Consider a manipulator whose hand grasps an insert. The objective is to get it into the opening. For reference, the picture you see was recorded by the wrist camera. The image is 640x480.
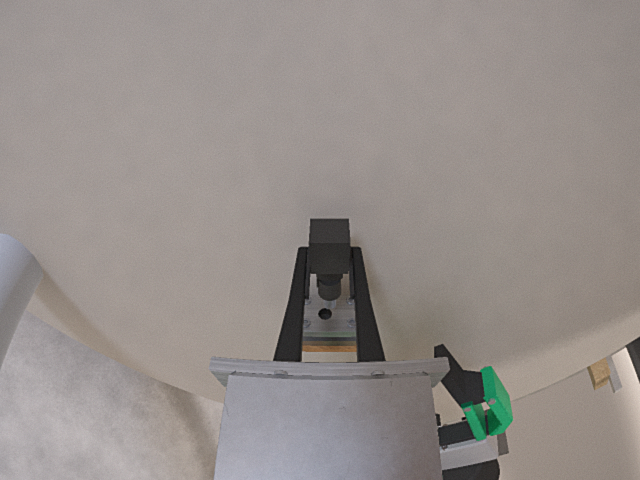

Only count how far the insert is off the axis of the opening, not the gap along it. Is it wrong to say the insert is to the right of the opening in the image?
No
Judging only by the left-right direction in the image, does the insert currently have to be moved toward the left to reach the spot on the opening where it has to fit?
Yes
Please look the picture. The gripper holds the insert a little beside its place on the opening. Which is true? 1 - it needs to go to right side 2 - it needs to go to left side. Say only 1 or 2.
2
